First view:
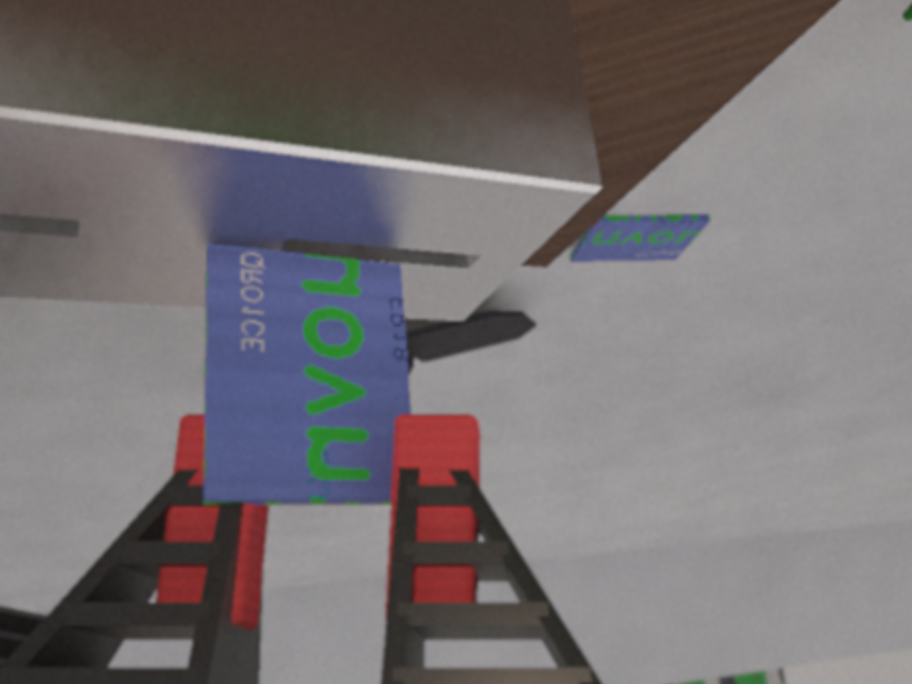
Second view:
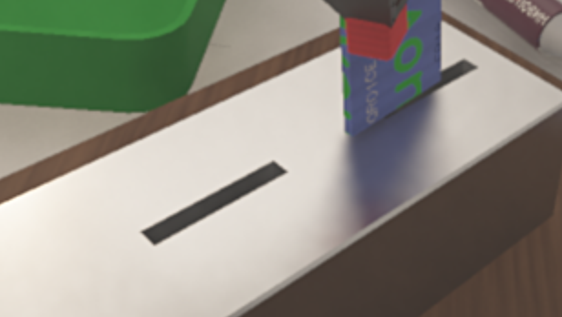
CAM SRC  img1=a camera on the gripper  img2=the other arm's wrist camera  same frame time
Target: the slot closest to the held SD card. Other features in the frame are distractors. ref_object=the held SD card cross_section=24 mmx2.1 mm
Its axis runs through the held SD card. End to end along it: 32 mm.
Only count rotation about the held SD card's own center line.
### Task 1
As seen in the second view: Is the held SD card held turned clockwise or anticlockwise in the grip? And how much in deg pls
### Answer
24 degrees clockwise
